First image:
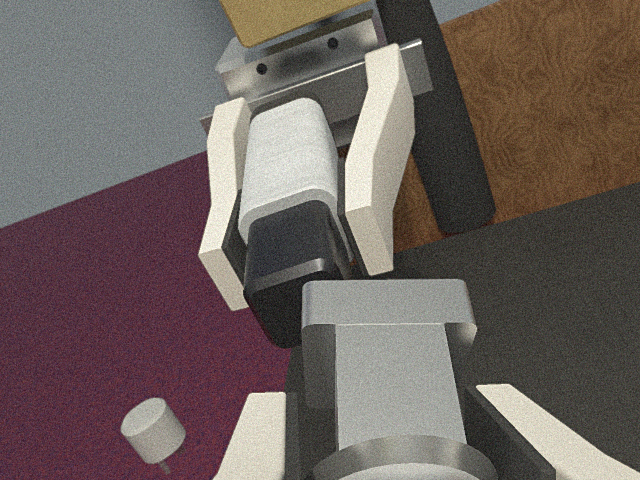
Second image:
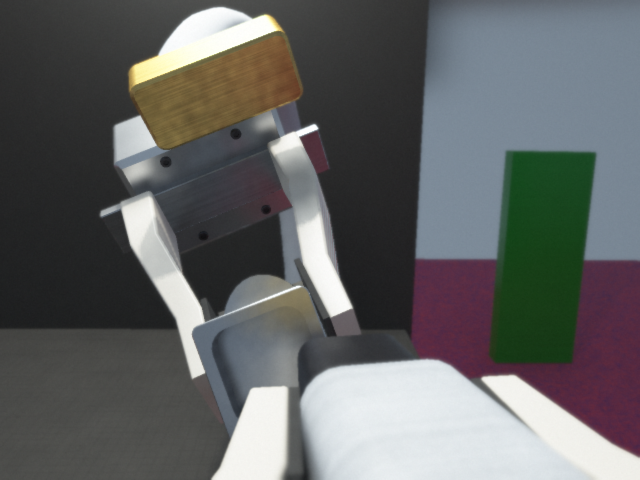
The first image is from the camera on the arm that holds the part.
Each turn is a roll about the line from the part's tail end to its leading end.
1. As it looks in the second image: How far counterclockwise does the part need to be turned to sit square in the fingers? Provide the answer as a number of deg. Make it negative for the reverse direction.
2

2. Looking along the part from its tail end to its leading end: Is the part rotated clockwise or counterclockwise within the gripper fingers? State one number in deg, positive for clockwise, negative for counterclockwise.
-2

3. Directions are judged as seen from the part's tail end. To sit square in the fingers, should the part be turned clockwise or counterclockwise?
Clockwise
